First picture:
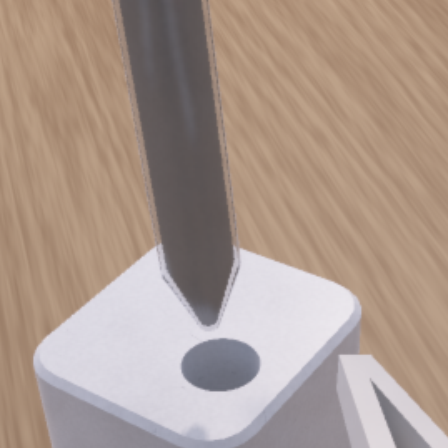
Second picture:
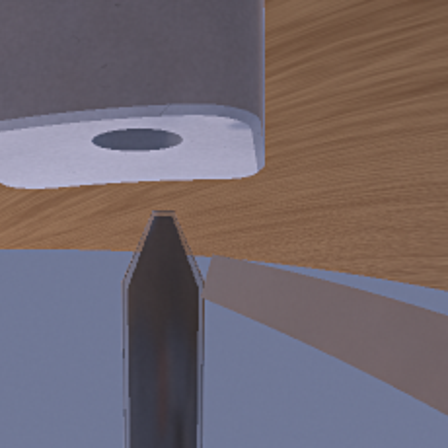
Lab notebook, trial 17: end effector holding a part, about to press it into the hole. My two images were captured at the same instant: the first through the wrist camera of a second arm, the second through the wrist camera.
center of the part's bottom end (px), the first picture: (209, 325)
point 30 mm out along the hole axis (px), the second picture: (138, 341)
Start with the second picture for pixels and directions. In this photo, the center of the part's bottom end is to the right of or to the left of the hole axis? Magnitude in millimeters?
right, 3.5 mm
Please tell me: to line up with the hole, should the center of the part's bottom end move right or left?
left
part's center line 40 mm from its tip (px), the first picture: (170, 65)
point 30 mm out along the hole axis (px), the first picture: (209, 201)
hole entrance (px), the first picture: (220, 364)
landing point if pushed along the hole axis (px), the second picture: (163, 136)
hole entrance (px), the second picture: (137, 140)
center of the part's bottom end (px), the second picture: (163, 210)
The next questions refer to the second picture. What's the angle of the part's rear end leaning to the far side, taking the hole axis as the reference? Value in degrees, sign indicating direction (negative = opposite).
5
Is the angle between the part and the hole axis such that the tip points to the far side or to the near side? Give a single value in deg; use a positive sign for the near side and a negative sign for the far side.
5
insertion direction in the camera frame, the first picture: [0.08, 0.72, 0.69]
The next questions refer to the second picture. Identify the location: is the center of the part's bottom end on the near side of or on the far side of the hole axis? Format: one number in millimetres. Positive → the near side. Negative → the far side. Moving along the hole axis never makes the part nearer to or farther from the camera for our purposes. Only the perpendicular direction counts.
2.0
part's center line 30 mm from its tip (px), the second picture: (163, 417)
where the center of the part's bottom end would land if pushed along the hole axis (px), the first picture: (213, 381)
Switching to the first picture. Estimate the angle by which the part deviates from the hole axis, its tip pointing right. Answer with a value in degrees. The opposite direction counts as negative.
3
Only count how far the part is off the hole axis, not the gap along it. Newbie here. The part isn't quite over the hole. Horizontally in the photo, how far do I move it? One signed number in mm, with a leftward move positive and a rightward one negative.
-1.2 mm
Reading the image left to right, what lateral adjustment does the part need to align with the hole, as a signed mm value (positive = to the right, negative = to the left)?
+1.2 mm
